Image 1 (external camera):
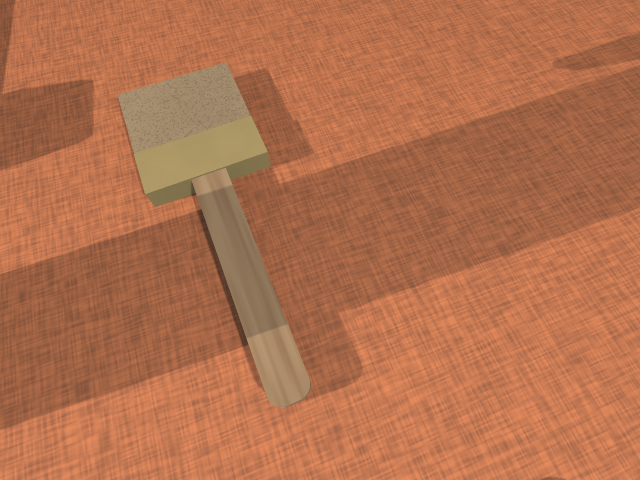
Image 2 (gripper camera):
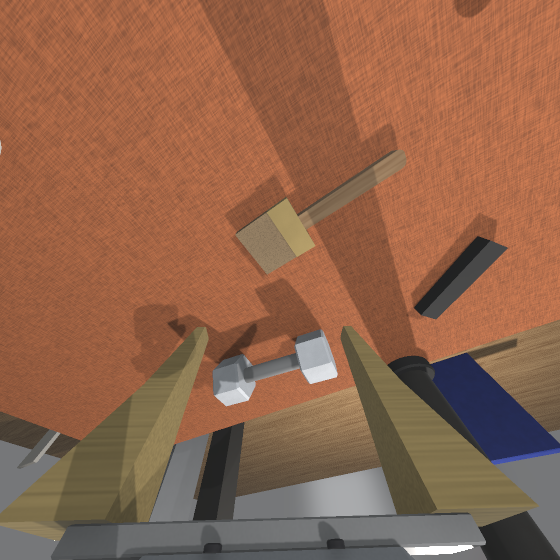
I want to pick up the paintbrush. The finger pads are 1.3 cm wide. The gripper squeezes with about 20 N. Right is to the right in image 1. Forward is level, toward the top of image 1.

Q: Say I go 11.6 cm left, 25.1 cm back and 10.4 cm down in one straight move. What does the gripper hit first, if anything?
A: Nothing
